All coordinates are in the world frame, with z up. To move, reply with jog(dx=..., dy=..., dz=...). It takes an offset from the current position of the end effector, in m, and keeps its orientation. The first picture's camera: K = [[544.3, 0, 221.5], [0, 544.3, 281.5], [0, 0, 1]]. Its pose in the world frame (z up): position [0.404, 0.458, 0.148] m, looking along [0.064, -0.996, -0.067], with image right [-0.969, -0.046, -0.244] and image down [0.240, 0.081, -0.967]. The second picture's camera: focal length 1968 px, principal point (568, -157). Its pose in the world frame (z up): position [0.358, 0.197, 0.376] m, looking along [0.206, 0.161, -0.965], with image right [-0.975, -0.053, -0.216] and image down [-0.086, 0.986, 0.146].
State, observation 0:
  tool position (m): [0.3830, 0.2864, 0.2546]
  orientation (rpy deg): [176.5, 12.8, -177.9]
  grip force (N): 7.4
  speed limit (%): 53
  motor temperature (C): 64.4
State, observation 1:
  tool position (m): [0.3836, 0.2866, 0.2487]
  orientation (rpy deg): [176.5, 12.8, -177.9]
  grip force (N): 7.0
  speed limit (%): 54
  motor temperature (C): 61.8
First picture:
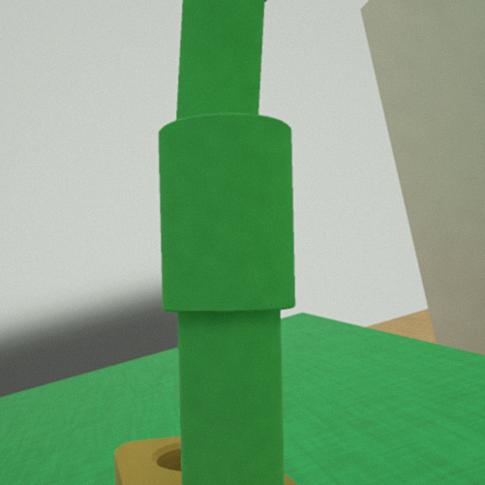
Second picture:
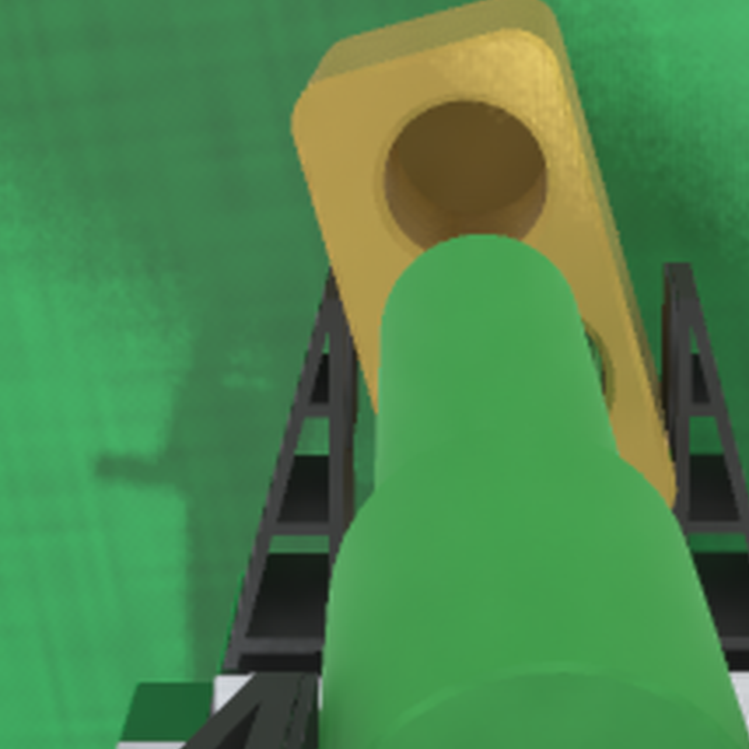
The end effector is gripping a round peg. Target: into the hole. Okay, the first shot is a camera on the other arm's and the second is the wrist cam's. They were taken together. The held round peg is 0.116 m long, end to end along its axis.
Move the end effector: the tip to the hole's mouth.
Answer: jog(dx=0.0192, dy=0.0047, dz=-0.0634)
